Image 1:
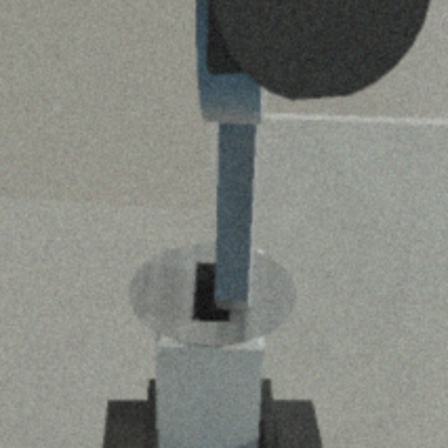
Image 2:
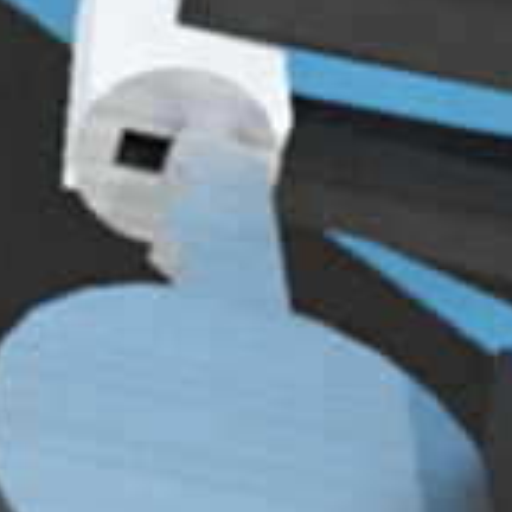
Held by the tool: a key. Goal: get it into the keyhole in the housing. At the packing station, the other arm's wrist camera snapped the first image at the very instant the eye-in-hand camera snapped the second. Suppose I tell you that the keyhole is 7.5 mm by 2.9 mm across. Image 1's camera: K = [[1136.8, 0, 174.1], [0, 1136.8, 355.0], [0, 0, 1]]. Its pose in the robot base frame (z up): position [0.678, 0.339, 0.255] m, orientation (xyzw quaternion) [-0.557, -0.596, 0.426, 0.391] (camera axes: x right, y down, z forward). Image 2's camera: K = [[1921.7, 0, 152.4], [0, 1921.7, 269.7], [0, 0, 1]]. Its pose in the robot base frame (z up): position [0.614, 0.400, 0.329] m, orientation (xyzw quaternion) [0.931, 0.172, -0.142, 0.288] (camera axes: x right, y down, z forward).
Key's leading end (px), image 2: (202, 141)
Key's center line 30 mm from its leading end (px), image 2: (237, 463)
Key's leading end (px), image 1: (234, 300)
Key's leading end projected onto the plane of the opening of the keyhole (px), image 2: (202, 139)
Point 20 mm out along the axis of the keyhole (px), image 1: (217, 52)
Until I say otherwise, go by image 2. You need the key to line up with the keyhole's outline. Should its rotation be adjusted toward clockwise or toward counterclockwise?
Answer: It should be adjusted toward counterclockwise.
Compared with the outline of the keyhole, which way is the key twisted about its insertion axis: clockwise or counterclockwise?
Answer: It's twisted clockwise.
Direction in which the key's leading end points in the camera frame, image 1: [0.01, 0.73, 0.68]
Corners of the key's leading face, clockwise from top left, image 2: (191, 121), (224, 129), (212, 160), (180, 153)
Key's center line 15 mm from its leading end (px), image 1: (240, 131)
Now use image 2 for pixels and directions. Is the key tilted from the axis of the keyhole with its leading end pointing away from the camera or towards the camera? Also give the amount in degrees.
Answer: Towards, 1°
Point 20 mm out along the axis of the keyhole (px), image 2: (176, 353)
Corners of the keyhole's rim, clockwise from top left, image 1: (196, 262), (232, 263), (229, 322), (191, 321)
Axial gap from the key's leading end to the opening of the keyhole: 0.2 mm
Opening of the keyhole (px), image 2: (175, 158)
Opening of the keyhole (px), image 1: (212, 291)
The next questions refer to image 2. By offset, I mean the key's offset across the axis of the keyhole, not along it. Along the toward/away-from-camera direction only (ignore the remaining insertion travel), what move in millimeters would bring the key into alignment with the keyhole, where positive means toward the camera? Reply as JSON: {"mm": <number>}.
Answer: {"mm": -1.3}
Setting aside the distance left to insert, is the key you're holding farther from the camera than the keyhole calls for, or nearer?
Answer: Nearer
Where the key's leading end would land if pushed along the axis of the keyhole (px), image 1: (234, 302)
